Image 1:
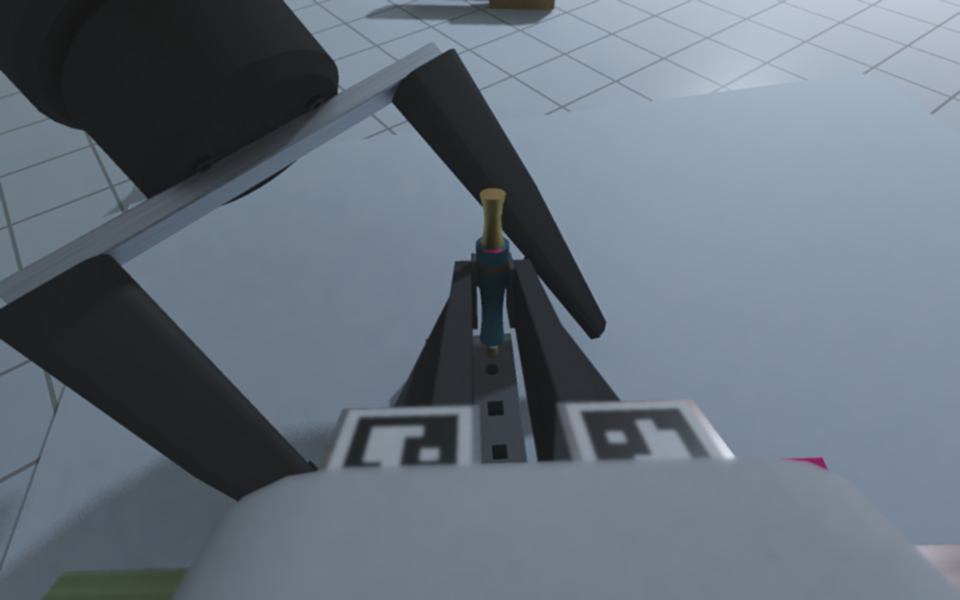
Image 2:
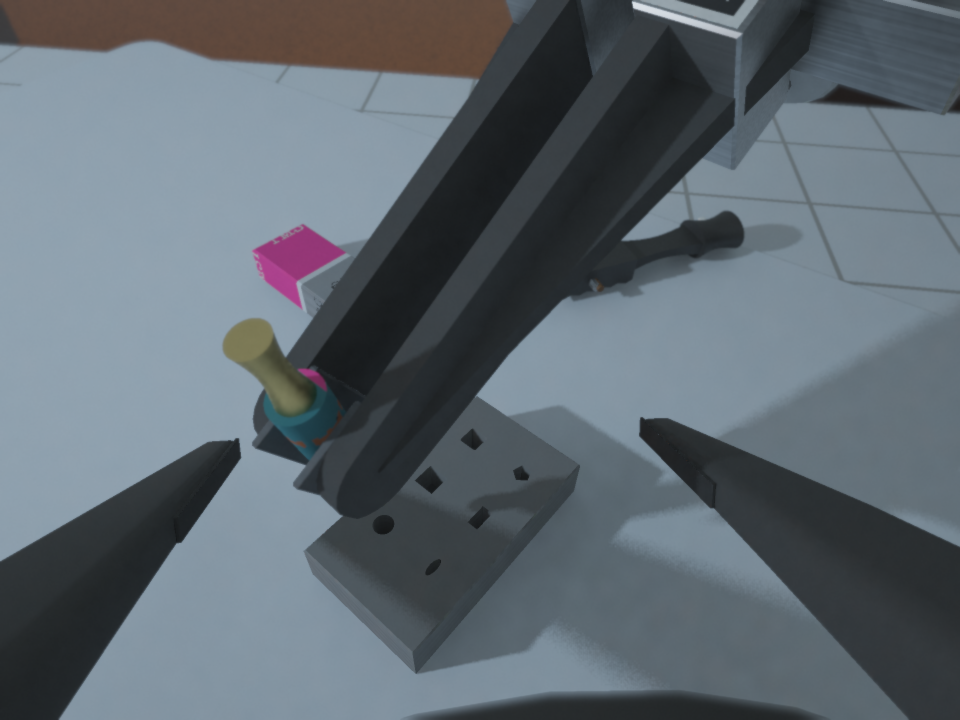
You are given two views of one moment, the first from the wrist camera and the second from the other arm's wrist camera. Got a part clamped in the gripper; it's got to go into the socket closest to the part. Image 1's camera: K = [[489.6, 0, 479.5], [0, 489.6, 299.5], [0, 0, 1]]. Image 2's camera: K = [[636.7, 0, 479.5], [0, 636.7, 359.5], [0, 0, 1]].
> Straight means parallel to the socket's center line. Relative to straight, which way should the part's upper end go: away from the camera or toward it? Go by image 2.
Its upper end should go away from the camera.
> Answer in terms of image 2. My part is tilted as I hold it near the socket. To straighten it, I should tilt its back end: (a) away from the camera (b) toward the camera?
a
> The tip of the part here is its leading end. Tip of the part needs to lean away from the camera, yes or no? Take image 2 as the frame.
No
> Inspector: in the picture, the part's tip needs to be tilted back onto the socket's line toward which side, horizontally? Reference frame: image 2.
Left
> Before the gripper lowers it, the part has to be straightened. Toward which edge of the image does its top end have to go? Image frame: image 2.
Right
